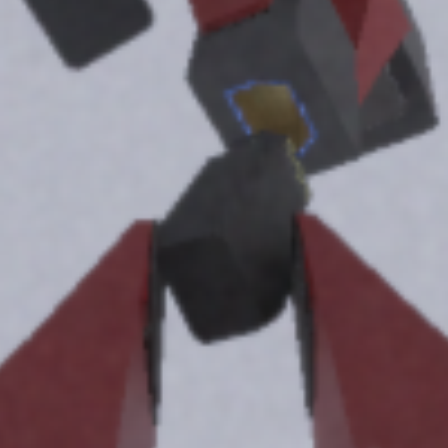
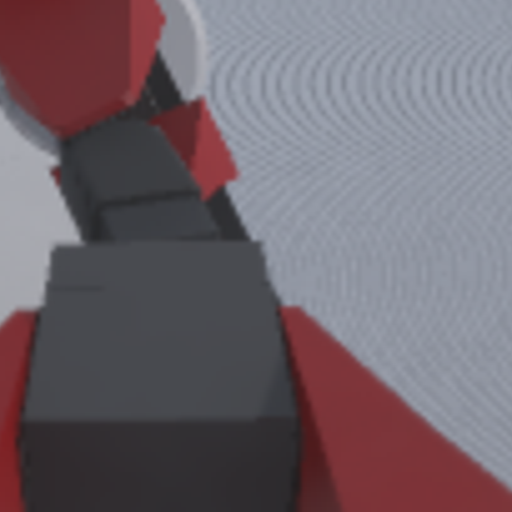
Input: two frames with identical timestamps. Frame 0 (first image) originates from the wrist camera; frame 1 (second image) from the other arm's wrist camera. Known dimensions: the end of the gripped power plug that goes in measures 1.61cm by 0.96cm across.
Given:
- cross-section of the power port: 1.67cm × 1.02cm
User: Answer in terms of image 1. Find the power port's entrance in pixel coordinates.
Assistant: (274, 120)
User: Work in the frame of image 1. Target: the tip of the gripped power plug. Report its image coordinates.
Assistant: (275, 173)
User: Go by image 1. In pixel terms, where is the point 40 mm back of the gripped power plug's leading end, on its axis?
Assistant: (212, 285)
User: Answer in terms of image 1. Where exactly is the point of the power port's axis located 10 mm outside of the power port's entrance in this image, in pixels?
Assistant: (272, 151)
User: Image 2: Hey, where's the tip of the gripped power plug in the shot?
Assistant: (169, 264)
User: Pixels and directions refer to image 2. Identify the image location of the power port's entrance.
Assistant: (158, 311)
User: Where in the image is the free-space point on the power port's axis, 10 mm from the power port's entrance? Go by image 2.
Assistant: (157, 277)
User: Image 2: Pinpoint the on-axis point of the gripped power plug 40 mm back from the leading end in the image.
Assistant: (105, 153)
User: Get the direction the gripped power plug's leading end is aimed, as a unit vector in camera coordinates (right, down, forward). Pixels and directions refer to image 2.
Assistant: [0.28, 0.39, -0.88]
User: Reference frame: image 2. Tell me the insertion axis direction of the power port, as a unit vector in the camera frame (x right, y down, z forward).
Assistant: [0.00, 0.36, -0.93]
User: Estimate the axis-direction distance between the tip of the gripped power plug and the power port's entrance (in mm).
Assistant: 14.1 mm
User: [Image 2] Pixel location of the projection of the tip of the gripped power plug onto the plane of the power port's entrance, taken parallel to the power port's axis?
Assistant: (170, 311)
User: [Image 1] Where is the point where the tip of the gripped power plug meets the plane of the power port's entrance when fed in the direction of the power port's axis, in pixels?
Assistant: (278, 127)
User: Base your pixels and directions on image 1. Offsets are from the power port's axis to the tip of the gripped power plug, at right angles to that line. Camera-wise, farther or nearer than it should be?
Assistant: Farther
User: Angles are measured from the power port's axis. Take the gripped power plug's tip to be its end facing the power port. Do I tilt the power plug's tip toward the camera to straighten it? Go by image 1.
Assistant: Yes.
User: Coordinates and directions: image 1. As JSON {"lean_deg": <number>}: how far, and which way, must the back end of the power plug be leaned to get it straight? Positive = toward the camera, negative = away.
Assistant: {"lean_deg": -13}
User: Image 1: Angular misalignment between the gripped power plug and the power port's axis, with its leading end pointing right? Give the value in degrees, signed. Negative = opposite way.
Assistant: 11
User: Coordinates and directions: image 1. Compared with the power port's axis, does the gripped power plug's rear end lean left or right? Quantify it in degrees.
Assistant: left, 11°
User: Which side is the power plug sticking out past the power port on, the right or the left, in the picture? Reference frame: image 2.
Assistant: right
